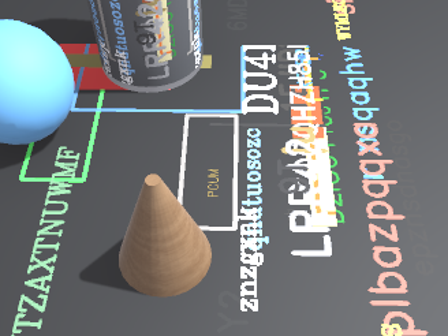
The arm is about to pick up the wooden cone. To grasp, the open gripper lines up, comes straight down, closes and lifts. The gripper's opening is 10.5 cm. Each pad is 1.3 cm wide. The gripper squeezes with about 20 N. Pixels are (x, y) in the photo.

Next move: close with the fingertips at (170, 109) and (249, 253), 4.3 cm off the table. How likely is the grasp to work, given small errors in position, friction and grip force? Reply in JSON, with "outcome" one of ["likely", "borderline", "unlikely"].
{"outcome": "unlikely"}
